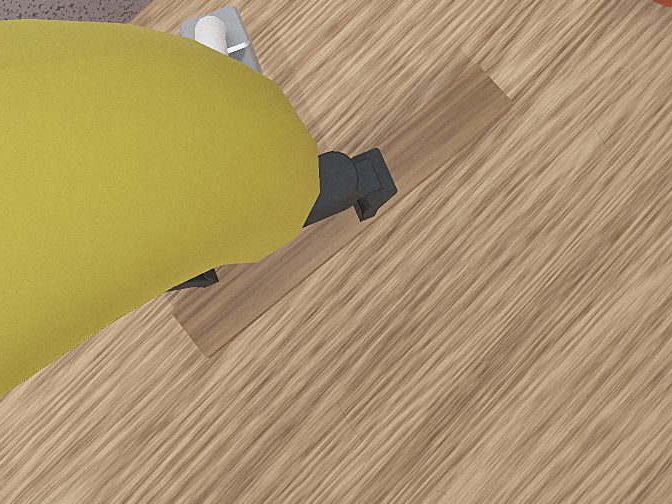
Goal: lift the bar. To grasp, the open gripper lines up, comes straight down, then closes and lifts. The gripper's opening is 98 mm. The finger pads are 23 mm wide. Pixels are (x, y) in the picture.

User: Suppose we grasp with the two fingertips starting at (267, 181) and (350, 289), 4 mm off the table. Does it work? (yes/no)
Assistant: yes
